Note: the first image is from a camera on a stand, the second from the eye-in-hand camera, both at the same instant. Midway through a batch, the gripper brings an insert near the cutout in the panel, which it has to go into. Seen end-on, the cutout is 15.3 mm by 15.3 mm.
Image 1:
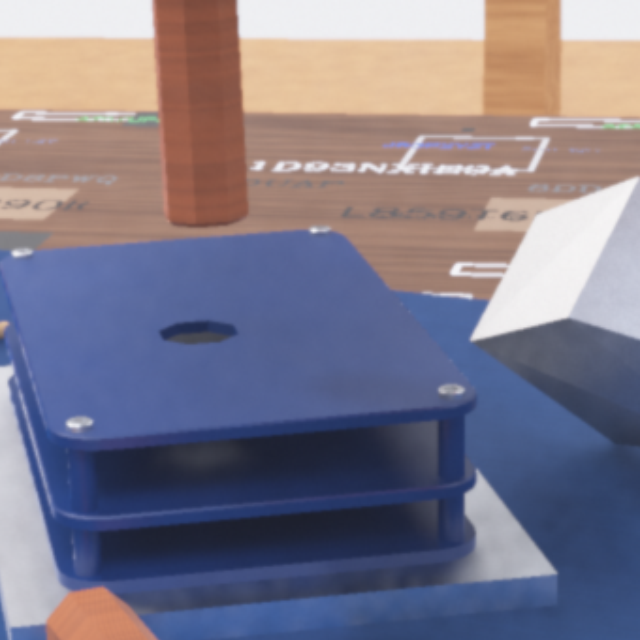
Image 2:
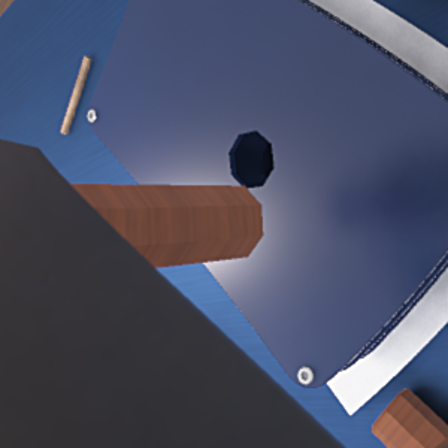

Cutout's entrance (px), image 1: [198, 332]
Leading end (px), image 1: [206, 220]
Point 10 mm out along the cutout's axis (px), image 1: [196, 283]
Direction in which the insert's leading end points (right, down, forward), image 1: [0.06, 0.95, 0.31]
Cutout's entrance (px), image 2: [250, 159]
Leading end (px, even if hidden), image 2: [238, 222]
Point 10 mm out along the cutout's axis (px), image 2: [229, 159]
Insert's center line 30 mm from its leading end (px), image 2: [133, 227]
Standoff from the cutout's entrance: 28 mm
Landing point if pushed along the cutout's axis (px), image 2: [301, 213]
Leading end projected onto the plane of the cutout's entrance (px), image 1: [212, 364]
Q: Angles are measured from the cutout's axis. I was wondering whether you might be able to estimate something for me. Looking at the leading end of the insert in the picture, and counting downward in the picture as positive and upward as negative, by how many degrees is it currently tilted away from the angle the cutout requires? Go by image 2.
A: +2°
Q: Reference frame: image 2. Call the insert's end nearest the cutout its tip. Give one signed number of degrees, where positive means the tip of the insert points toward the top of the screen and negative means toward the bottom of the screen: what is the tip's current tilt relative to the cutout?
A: -2
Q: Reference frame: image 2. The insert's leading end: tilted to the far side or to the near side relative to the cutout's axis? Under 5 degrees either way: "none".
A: none
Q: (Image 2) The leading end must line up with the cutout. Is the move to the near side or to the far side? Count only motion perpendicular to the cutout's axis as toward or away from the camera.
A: Far side
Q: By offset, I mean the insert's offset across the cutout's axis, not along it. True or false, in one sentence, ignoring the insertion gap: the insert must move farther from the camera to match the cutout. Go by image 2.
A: True, it must move farther from the camera.
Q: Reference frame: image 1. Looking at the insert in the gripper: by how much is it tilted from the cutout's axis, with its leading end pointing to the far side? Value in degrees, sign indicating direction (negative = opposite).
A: -3
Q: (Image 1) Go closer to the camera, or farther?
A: Farther.
